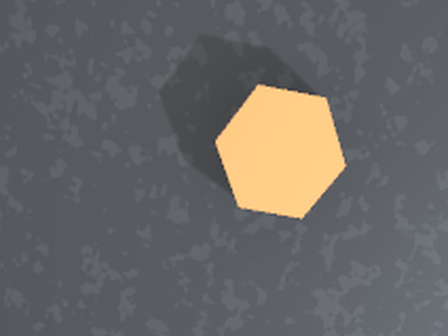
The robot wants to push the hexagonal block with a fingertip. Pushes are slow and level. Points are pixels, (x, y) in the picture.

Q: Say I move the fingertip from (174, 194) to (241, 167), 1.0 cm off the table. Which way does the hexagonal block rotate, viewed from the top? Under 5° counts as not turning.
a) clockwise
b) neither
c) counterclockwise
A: b
